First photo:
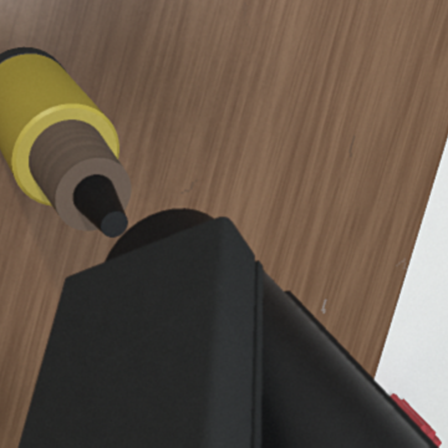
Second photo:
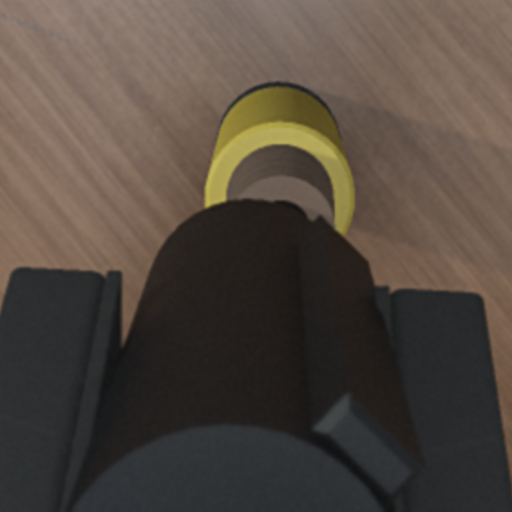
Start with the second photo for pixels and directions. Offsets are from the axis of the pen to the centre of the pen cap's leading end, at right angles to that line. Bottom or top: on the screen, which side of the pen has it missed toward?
top
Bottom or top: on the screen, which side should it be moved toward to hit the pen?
bottom
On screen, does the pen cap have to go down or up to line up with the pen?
Down
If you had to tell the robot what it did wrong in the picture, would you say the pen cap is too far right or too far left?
I'd say it's too far left.
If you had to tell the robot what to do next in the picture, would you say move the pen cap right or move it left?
I'd say move it right.
